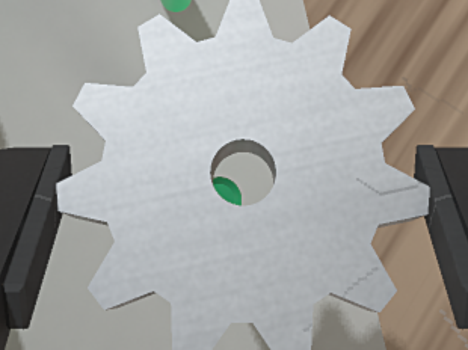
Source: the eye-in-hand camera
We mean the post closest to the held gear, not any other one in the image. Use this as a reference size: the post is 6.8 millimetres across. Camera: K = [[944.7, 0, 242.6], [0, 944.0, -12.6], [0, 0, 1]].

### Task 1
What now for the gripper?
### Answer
Shift the held gear 3 mm left and 1 mm up in the image. Then slide it straight on.
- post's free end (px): [219, 199]
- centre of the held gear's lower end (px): [243, 182]
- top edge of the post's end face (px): [219, 183]
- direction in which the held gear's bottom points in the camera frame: [0.00, 0.31, 0.95]
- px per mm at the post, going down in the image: 6.9
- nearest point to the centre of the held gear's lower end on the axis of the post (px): [217, 178]
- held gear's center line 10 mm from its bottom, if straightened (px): [244, 172]
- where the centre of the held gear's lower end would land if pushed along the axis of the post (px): [239, 202]
